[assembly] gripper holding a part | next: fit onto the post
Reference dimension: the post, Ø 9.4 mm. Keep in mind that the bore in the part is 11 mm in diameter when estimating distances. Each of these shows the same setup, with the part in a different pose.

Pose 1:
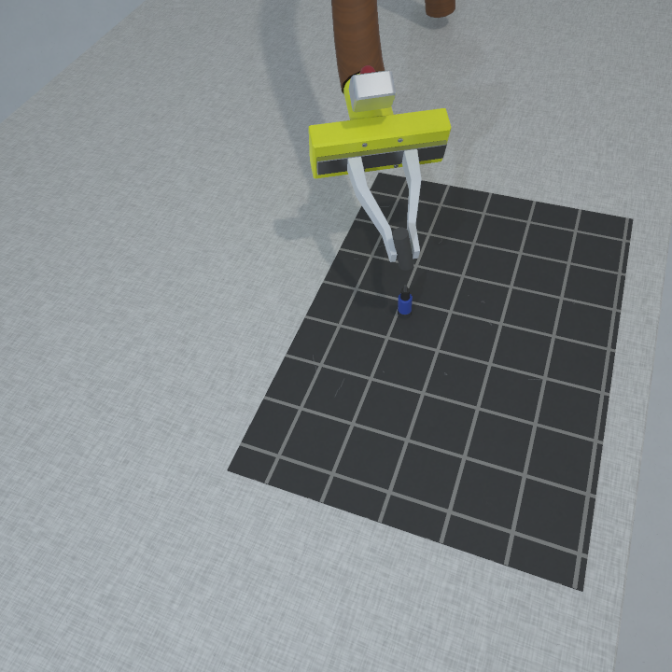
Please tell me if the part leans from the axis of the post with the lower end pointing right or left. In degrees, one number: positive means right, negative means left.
8

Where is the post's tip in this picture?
[405, 285]

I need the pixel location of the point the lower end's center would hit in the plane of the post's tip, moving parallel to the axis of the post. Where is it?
[405, 285]

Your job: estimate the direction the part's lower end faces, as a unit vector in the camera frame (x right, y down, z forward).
[0.22, 0.52, 0.83]

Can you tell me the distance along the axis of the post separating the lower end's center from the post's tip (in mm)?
30

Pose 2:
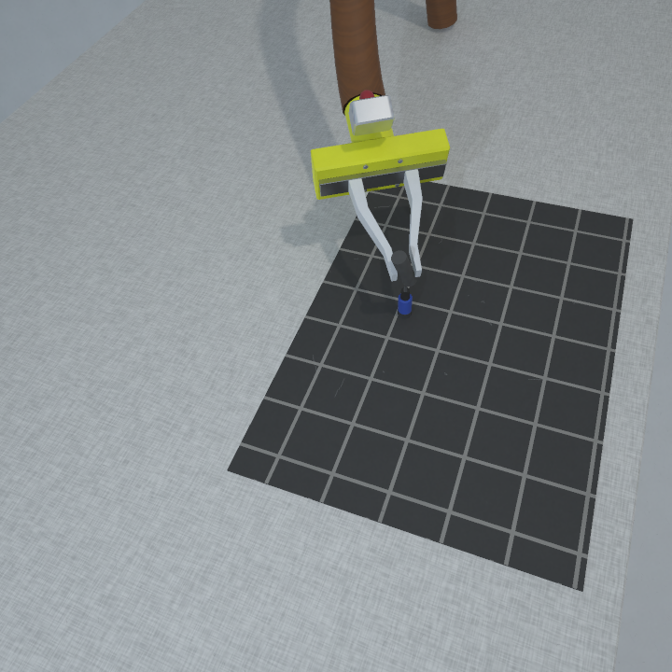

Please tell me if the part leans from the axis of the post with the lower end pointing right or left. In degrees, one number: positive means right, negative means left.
14

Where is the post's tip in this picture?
[405, 285]

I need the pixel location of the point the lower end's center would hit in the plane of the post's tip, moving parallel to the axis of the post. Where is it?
[409, 286]

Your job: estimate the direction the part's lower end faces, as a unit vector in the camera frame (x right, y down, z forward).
[0.33, 0.39, 0.86]

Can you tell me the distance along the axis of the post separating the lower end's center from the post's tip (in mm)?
10

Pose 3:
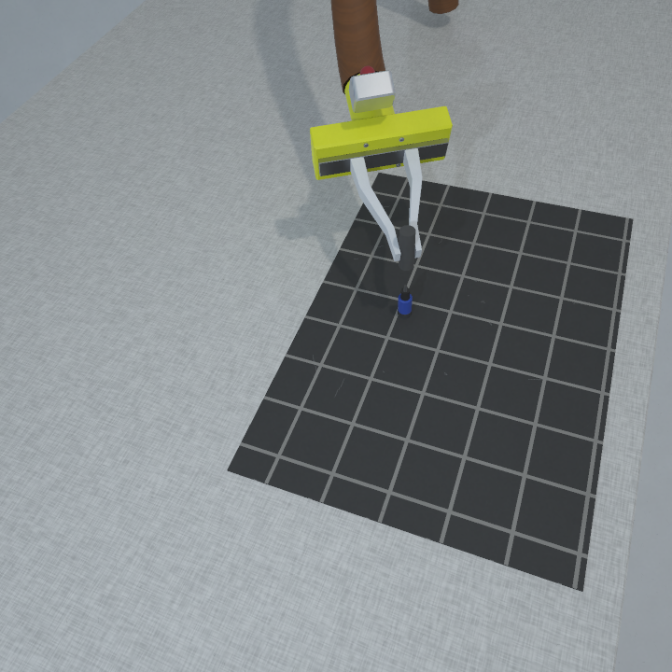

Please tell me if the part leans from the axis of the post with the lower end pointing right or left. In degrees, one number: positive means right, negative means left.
0

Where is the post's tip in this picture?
[405, 285]

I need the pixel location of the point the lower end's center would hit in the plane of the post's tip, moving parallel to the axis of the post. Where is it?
[405, 285]

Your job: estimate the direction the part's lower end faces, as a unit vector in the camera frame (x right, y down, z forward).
[0.07, 0.60, 0.80]

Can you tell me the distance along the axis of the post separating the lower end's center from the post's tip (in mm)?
29

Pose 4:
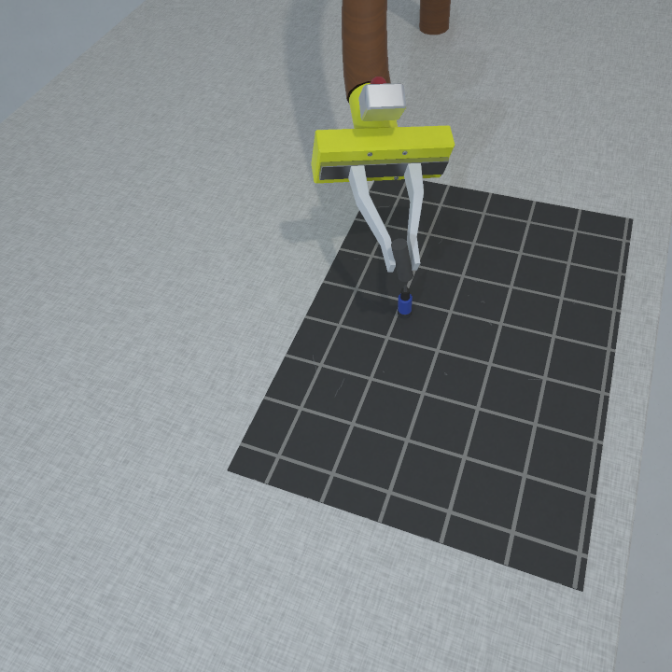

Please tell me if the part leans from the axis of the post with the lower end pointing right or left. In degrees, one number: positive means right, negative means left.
9

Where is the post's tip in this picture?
[405, 285]

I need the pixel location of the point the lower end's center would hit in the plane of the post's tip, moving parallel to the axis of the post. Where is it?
[405, 290]

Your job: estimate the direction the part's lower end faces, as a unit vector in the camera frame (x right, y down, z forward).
[0.23, 0.57, 0.79]

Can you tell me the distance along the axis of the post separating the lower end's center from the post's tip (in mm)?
20

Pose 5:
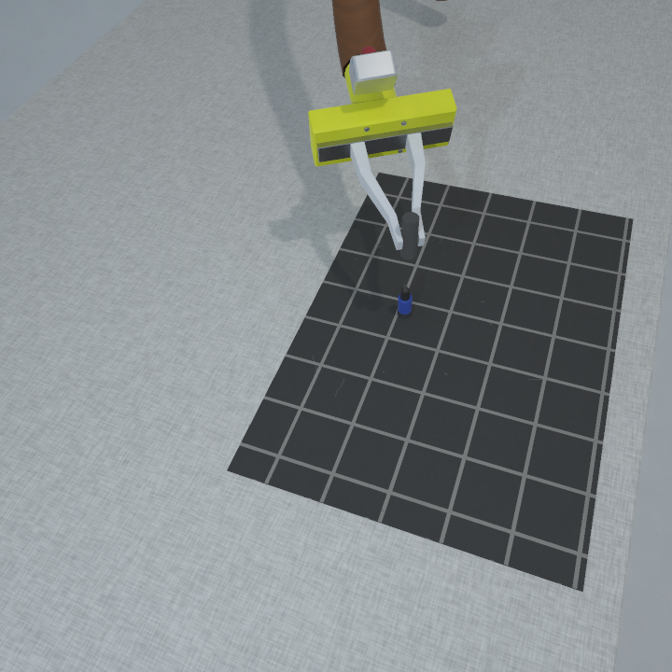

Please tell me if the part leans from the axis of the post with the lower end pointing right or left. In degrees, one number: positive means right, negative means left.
-1

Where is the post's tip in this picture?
[405, 285]

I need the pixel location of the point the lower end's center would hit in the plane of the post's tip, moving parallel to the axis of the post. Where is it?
[407, 292]

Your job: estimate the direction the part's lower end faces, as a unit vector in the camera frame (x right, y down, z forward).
[0.05, 0.59, 0.81]

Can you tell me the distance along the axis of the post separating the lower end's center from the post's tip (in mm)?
52

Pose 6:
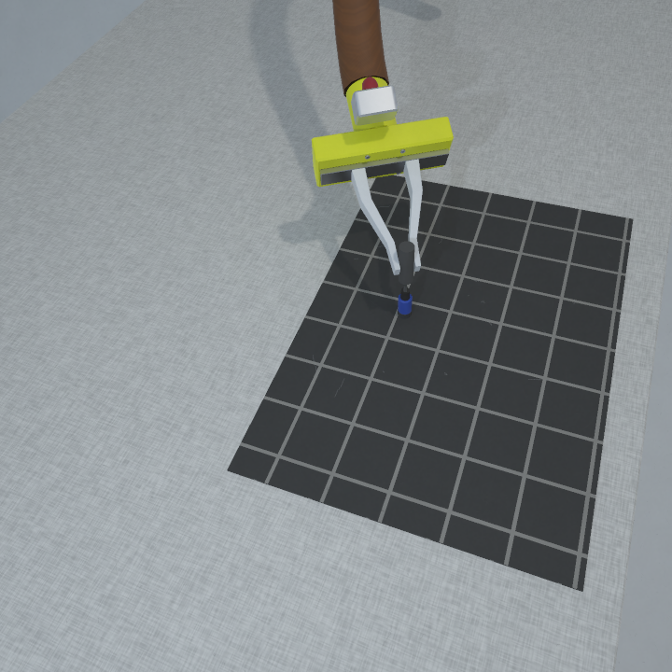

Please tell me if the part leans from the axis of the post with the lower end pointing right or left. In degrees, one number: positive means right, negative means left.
0

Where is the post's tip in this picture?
[405, 285]

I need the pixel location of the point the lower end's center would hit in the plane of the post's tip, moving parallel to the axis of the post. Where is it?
[405, 285]

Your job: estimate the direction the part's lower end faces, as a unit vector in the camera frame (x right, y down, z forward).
[0.07, 0.60, 0.80]

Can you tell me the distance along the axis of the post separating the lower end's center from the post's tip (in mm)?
9

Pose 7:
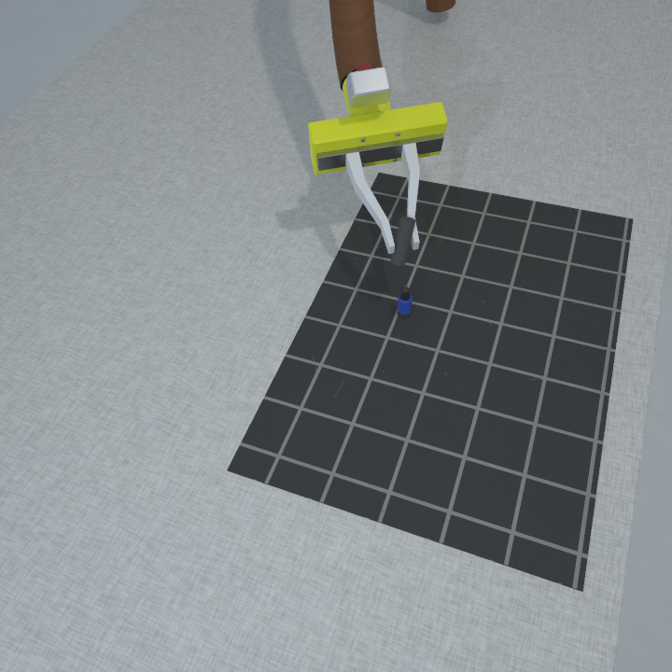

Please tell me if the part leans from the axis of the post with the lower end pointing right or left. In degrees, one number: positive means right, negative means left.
-11

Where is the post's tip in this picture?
[405, 285]

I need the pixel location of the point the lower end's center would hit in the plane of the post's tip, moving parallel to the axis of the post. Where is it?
[397, 279]

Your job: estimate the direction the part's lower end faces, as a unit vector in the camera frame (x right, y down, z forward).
[-0.17, 0.84, 0.51]

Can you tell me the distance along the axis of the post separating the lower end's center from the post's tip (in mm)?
24

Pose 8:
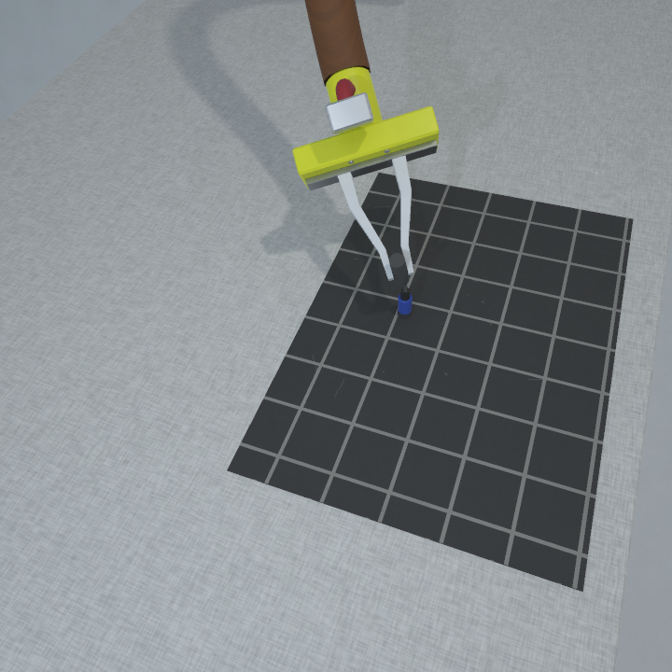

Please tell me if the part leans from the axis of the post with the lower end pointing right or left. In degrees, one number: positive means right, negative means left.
6

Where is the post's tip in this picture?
[405, 285]

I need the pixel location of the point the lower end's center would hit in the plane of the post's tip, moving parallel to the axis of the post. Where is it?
[401, 284]

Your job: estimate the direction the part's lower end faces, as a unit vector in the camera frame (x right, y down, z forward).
[0.20, 0.31, 0.93]

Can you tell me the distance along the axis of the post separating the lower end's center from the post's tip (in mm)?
7
